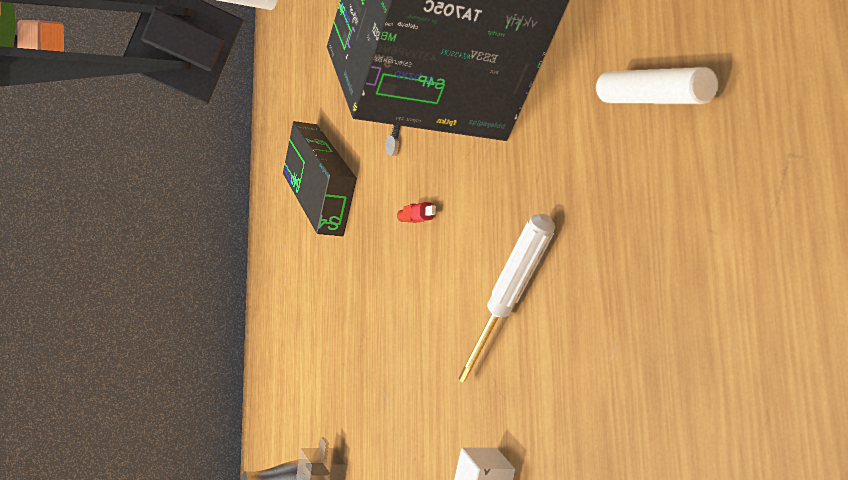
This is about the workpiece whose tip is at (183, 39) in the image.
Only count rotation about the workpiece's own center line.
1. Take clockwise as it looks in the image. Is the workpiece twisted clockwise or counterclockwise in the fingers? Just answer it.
clockwise
